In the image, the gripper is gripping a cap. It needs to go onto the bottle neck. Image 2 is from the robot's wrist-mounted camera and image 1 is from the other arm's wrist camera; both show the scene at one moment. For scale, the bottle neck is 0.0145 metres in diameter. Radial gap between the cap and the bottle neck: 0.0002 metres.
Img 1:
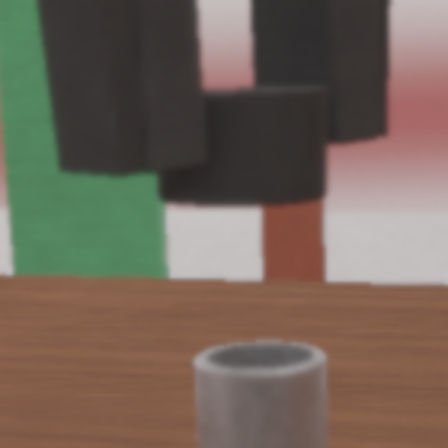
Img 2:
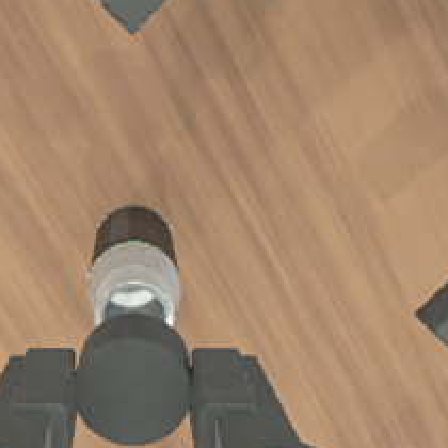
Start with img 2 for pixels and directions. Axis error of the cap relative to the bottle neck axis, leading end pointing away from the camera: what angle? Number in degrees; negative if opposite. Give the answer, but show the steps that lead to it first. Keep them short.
If it were straight, the cap would be seen about 22° from end-on
It's seen about 24° from end-on
Its rear end leans 24 - 22 = 2° away from the camera, so its leading end points toward the camera
=> -2
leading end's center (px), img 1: [242, 198]
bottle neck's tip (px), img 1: [260, 356]
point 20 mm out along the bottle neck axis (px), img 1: [253, 173]
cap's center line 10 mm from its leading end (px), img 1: [240, 103]
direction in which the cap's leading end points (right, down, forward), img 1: [0.02, 0.97, 0.24]
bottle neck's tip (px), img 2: [134, 319]
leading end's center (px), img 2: [134, 363]
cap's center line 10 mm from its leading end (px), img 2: [132, 389]
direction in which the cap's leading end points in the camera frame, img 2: [0.04, -0.34, 0.94]
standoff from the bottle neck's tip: 17.2 mm
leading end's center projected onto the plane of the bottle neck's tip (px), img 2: [134, 328]
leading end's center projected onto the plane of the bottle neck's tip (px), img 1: [248, 354]
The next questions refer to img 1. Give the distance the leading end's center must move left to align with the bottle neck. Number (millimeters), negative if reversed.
-1.3
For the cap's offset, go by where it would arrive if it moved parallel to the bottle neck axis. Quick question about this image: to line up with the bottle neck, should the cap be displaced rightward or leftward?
It should be displaced rightward.
